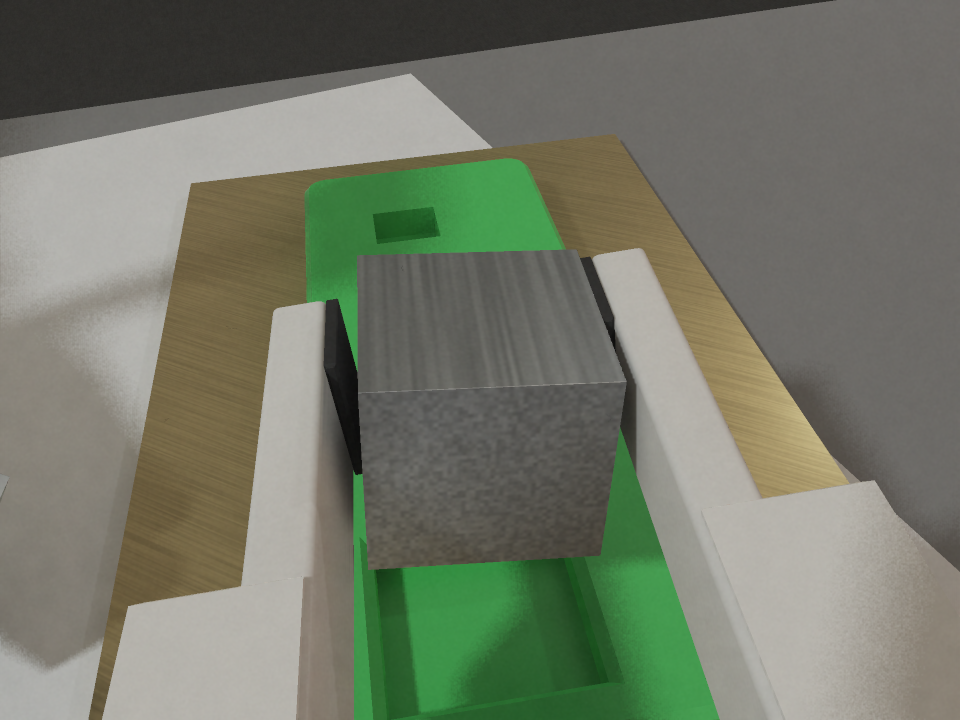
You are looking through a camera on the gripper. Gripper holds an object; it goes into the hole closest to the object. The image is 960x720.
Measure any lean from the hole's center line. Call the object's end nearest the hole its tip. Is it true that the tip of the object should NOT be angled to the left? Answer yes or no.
yes
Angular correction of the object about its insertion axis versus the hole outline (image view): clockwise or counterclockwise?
counterclockwise
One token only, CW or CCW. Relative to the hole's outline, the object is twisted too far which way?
CW
